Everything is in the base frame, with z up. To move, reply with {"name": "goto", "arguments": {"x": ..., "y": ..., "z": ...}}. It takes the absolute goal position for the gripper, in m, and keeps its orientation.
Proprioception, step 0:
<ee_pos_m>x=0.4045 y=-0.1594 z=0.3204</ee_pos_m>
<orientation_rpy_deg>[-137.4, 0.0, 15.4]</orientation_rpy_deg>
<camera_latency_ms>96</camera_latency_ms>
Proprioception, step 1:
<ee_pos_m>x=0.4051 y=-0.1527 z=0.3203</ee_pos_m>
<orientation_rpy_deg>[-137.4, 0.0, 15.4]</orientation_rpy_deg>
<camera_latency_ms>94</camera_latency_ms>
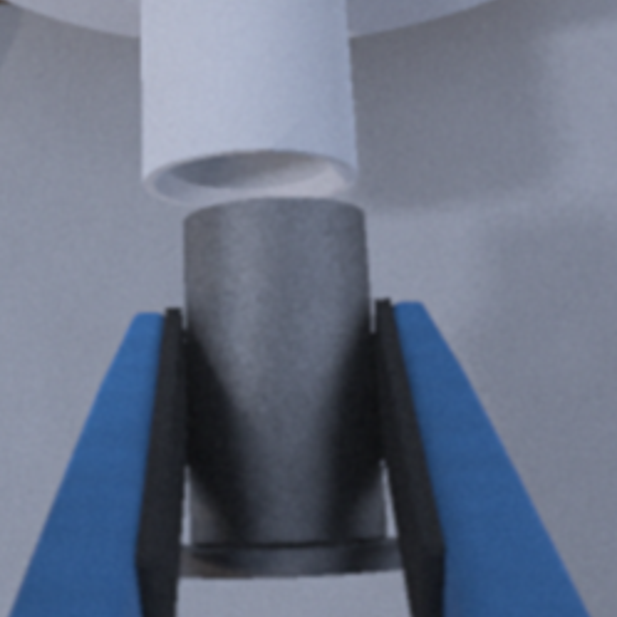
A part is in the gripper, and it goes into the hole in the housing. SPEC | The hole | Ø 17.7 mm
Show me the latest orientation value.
[-137.4, 0.0, 15.4]
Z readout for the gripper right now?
0.3203
